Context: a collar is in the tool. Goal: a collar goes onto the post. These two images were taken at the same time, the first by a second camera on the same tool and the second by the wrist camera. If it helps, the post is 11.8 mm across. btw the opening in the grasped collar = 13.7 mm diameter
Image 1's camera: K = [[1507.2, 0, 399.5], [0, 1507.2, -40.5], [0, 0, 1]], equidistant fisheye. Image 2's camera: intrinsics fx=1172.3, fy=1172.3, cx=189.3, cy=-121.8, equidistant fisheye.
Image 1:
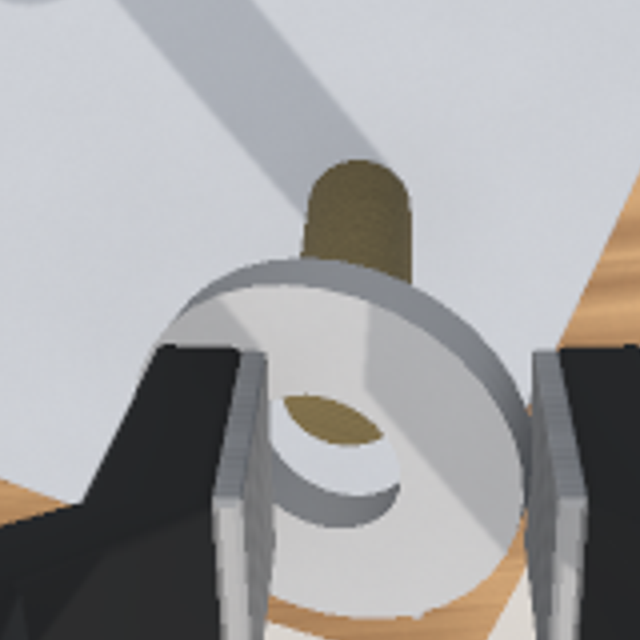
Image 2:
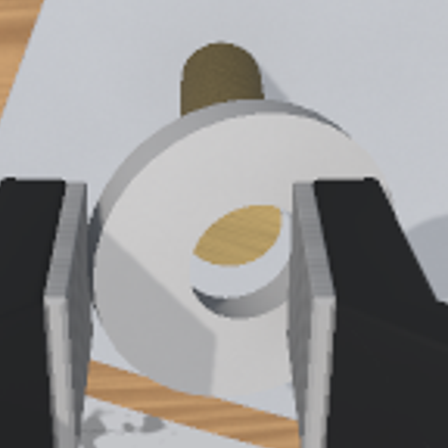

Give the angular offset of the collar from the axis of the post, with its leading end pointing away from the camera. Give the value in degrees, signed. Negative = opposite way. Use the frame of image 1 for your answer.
-5.6
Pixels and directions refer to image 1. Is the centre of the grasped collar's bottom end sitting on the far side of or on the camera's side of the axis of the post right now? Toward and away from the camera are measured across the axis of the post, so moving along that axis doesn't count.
far side
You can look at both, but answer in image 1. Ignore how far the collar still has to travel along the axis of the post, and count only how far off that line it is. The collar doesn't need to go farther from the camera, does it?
No, it doesn't.
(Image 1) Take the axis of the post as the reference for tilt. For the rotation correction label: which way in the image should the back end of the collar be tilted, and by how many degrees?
Right, 15.9°
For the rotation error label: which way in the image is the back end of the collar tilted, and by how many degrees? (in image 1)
Left, 15.9°
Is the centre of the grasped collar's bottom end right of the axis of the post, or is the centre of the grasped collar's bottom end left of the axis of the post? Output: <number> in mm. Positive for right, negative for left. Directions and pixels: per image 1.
-0.4
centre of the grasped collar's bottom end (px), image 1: (339,431)
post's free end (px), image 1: (347,390)
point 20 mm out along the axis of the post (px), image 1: (339,515)
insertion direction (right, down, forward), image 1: [0.00, -0.23, 0.97]
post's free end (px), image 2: (230,223)
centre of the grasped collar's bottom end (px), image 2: (236,243)
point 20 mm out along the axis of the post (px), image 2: (236,322)
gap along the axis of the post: 5.9 mm
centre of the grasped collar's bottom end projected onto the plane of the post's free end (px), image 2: (234,217)
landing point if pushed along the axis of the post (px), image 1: (342,397)
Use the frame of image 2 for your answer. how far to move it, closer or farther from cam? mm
farther, 0.7 mm
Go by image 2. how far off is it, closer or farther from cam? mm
closer, 0.7 mm
